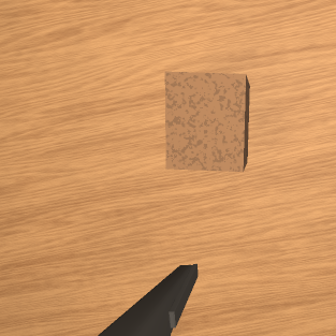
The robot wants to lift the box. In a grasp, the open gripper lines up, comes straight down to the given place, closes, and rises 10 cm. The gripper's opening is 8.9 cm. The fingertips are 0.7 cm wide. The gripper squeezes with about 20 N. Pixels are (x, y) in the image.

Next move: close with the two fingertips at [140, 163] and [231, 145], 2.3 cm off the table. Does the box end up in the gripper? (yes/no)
no
